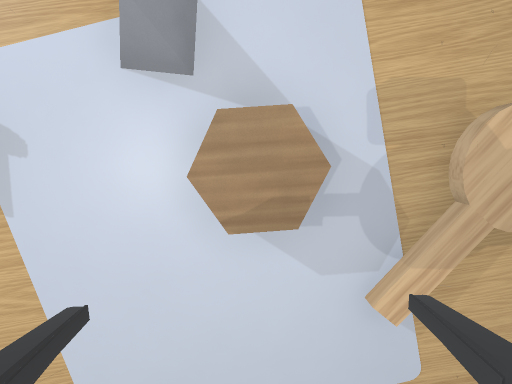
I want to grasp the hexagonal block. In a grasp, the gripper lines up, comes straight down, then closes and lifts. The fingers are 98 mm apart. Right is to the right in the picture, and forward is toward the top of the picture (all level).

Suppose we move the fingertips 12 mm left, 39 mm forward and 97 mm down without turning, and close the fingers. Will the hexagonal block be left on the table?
Yes.

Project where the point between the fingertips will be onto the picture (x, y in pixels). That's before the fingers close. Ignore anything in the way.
(230, 161)

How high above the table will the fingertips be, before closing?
24 mm
